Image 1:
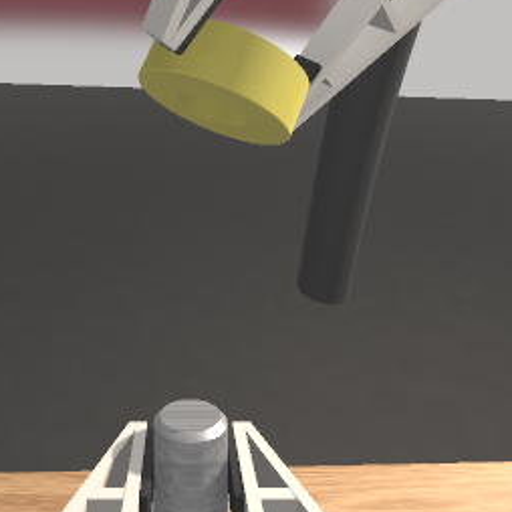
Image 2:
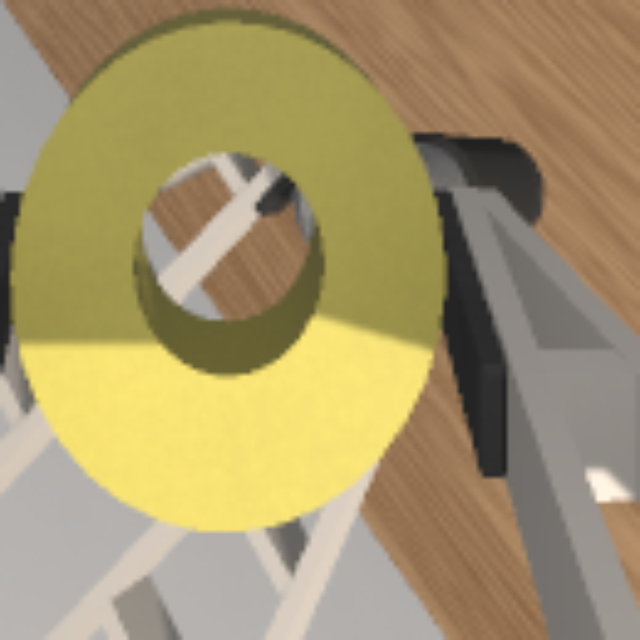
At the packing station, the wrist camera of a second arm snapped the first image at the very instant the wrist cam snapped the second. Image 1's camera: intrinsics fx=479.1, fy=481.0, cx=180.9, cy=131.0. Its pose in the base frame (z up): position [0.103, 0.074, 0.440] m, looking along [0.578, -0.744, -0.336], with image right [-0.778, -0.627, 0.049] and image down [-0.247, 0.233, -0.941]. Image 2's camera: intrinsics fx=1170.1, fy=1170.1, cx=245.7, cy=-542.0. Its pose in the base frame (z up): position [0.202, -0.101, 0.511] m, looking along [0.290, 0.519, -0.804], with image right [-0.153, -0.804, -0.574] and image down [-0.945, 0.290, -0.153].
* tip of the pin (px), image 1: (190, 414)
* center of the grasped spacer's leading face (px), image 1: (211, 110)
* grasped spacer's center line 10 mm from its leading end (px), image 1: (227, 74)
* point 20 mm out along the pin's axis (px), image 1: (190, 320)
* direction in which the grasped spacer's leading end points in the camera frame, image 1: [-0.39, 0.90, -0.21]
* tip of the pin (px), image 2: (341, 200)
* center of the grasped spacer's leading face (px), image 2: (227, 220)
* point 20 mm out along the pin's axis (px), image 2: (299, 204)
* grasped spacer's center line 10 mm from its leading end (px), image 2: (228, 250)
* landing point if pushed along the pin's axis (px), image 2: (395, 203)
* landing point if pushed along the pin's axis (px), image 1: (212, 400)
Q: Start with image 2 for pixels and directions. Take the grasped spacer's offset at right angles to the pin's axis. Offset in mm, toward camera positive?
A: 8 mm
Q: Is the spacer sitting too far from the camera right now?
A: No
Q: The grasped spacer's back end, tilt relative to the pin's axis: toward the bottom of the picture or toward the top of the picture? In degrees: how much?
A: 13 deg down
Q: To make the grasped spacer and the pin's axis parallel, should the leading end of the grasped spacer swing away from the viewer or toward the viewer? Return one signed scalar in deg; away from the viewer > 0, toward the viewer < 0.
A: -21
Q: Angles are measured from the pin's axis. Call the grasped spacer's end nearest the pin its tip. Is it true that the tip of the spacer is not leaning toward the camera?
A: Yes
